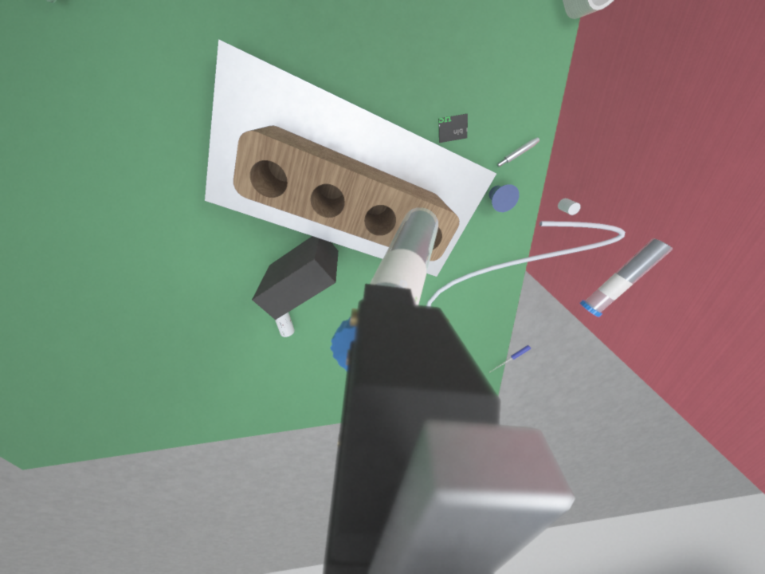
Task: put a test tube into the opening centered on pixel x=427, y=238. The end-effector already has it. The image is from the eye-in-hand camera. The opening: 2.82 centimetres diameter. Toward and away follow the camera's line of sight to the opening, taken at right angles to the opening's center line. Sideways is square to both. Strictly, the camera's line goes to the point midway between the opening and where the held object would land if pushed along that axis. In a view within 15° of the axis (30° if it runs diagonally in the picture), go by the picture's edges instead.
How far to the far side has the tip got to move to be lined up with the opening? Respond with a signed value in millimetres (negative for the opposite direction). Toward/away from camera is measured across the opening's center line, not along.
+31.1

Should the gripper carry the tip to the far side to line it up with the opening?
Yes

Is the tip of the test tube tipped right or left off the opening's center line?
Right

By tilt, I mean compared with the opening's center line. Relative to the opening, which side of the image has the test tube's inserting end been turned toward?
Right

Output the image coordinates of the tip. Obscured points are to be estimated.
(420, 224)

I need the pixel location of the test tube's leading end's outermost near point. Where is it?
(413, 210)

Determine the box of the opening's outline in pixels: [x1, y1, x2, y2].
[412, 223, 442, 251]

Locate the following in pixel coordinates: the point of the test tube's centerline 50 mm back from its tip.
(408, 256)

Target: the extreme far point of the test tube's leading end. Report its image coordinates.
(427, 237)

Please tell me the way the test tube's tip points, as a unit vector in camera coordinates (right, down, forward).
[0.26, -0.58, 0.77]

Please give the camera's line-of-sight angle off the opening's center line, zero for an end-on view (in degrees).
27 degrees

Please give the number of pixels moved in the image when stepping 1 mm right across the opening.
1.1

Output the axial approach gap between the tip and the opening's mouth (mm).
35.0 mm

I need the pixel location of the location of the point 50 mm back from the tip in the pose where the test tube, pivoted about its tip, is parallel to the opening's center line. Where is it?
(437, 252)

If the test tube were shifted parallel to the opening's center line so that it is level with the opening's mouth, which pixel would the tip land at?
(412, 210)
